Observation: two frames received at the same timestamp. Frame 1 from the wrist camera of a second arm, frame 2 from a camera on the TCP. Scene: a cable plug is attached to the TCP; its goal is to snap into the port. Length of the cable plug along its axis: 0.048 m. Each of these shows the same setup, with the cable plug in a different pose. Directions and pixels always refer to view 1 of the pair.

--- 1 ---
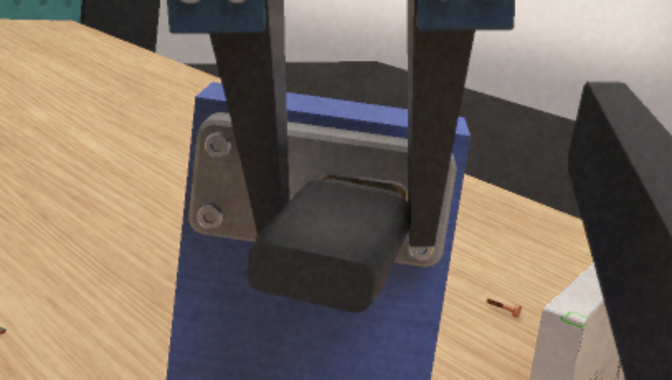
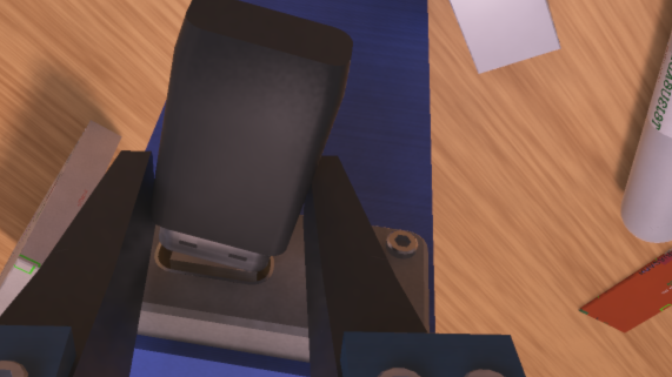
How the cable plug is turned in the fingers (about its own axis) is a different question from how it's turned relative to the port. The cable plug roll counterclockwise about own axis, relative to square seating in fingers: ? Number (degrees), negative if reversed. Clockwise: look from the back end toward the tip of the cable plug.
-9
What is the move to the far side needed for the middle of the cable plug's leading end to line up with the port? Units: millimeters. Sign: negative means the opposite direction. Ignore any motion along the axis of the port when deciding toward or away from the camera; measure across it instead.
0.1
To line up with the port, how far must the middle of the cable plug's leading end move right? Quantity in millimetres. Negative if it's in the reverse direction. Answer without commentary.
0.0
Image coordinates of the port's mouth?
[361, 196]
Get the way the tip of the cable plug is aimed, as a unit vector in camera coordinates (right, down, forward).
[0.21, -0.16, 0.96]

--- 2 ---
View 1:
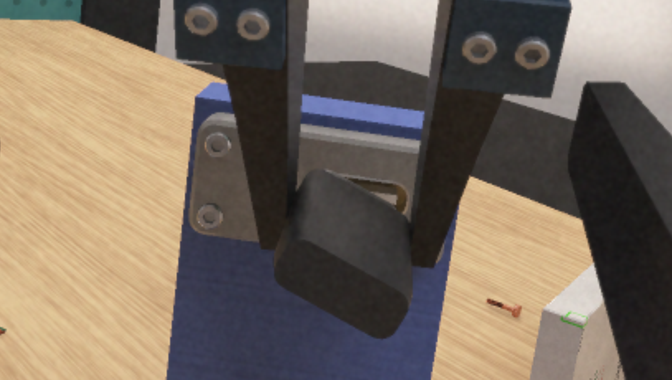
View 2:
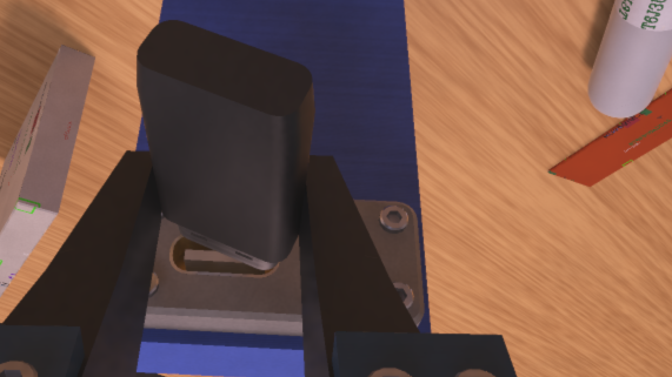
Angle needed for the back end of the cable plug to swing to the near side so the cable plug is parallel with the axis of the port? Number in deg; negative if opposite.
0
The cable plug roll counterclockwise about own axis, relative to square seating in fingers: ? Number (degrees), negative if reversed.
-24
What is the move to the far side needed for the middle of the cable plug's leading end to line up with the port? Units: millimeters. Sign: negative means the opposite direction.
2.5
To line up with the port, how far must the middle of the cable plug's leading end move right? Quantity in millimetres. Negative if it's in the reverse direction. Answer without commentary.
1.6
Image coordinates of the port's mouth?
[361, 196]
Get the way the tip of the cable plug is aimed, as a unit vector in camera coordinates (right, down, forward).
[0.06, -0.18, 0.98]

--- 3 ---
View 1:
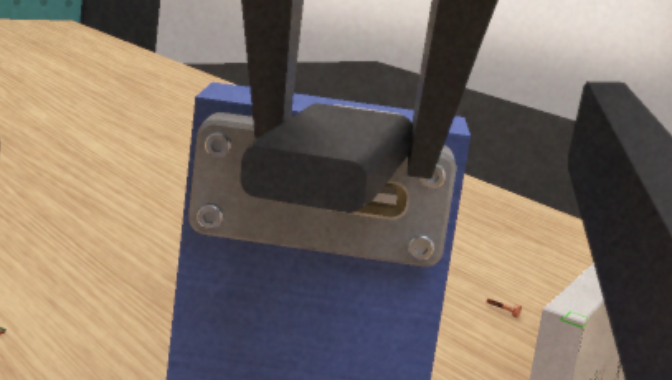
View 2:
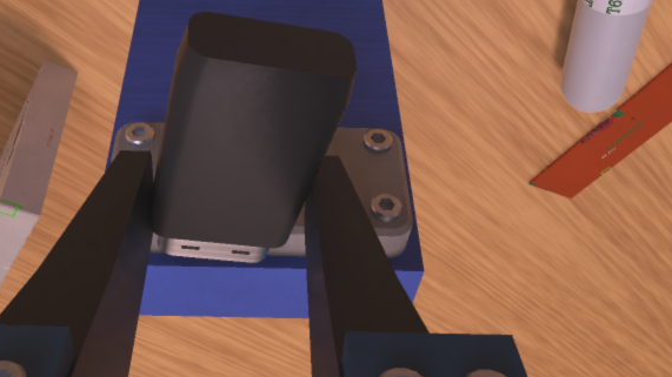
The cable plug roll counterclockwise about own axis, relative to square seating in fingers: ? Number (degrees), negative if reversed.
3
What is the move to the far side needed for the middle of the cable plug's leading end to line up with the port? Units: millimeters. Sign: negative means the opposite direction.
17.5
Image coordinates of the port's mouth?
[361, 196]
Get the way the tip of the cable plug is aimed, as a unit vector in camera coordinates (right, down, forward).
[0.25, -0.16, 0.95]

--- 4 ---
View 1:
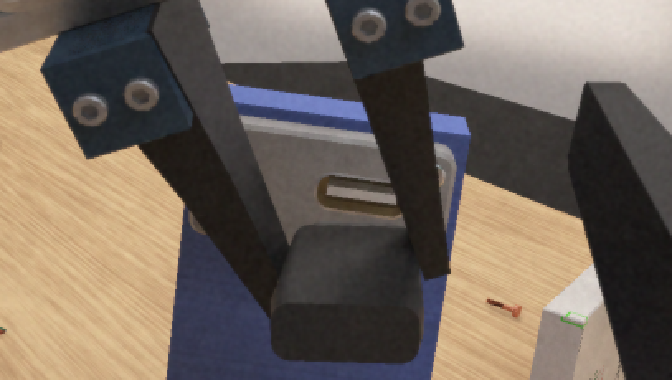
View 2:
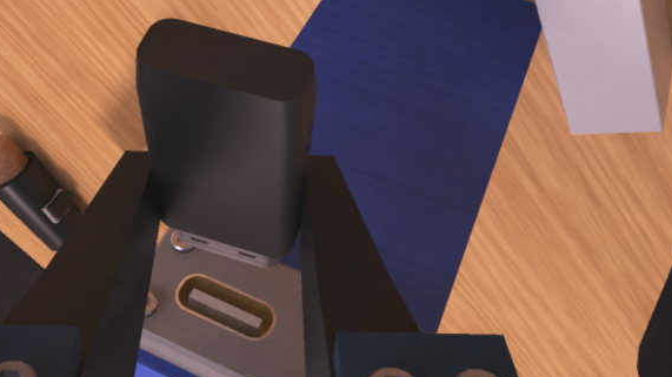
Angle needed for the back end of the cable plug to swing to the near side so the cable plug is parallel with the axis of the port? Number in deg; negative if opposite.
-3
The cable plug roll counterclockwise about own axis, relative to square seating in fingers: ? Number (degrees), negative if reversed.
-18
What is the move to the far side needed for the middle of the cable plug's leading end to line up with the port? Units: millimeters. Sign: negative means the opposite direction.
-1.9
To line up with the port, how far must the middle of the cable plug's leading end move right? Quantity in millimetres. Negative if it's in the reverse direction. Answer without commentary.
0.0
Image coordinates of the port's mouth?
[361, 196]
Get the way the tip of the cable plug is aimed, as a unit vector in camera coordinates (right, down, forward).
[0.05, -0.13, 0.99]
